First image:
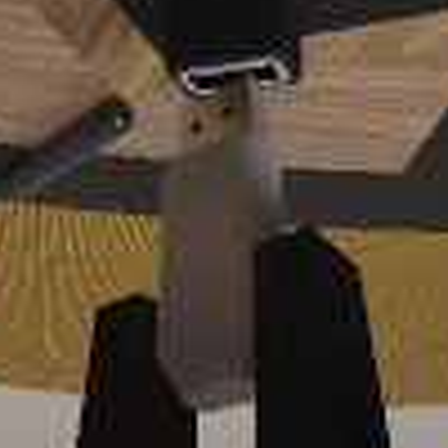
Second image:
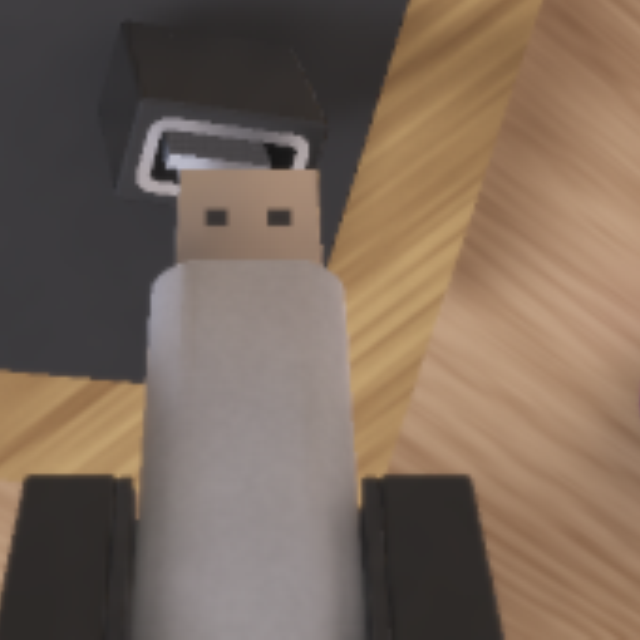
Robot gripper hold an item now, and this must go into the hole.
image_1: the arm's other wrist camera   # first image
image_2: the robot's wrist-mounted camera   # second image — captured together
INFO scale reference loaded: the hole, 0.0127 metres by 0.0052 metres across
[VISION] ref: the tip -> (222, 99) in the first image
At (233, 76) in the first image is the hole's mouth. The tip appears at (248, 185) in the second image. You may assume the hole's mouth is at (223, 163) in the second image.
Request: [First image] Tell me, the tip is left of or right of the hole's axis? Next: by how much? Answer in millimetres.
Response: 2 mm left

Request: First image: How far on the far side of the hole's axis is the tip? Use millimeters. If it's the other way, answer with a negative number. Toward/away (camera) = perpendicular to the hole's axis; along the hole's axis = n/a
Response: 1

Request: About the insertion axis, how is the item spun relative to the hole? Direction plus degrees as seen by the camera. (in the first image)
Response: CCW 16°

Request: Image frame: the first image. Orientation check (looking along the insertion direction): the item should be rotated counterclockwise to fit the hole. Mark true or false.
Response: False

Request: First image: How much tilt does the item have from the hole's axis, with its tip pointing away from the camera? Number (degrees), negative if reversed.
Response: 17

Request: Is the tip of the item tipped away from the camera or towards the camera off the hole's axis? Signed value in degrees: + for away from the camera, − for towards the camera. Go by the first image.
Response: 17
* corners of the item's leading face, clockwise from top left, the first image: (178, 107), (248, 72), (267, 90), (197, 124)
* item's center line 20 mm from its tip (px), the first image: (222, 211)
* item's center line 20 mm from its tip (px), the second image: (248, 381)
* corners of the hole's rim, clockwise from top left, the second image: (162, 128), (298, 146), (283, 197), (147, 180)
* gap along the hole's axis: 3 mm
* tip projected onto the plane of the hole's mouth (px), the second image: (240, 165)
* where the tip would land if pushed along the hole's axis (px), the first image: (222, 78)

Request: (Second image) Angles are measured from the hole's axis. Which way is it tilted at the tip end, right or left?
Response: right

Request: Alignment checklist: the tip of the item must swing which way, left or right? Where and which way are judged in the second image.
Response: left
